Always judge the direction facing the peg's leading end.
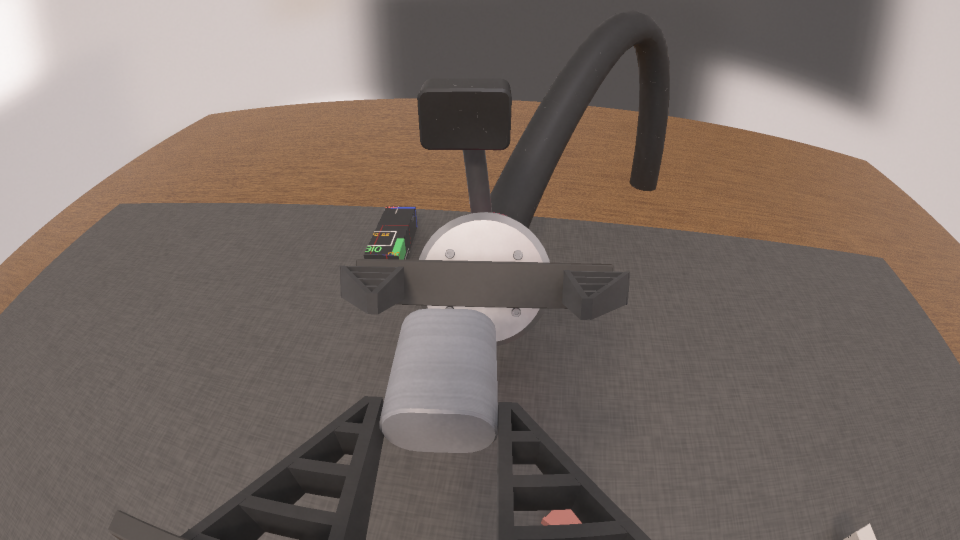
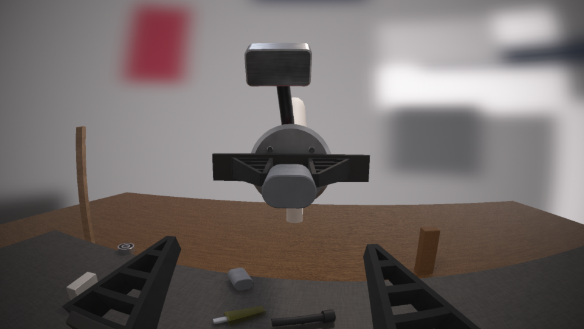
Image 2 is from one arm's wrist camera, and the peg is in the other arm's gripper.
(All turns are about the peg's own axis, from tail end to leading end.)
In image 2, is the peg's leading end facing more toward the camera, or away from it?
Toward
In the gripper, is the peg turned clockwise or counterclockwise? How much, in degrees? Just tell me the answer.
0.0 degrees
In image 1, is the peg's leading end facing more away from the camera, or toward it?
Away
